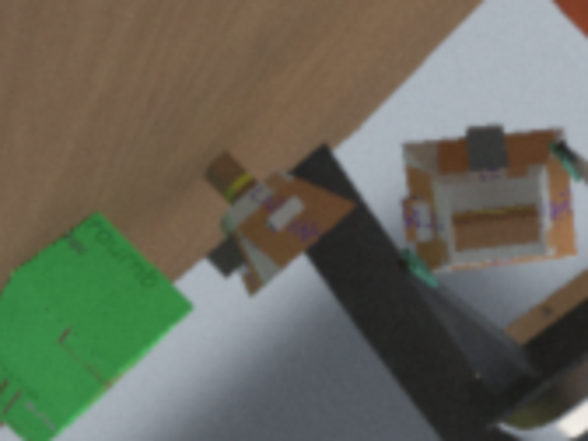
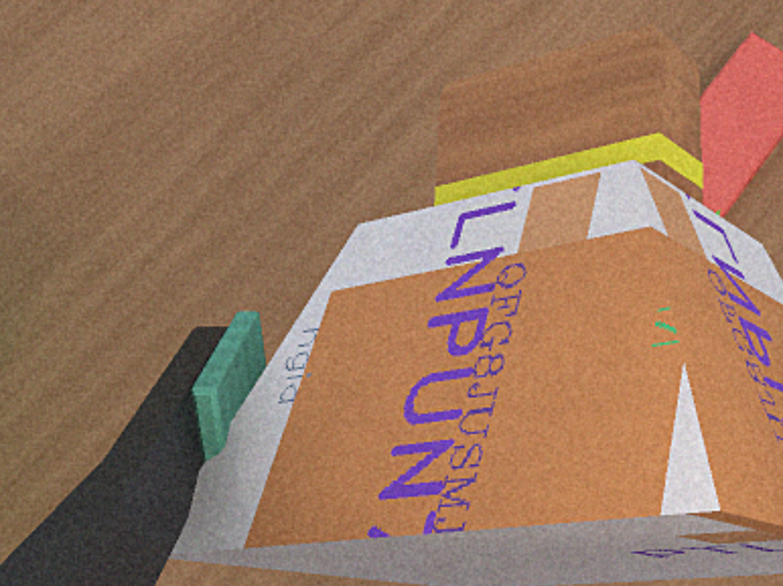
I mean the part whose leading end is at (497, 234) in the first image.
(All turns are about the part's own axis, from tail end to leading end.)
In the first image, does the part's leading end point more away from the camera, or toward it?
Toward
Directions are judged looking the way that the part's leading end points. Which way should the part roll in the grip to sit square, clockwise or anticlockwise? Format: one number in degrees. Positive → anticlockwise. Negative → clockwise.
-30.7
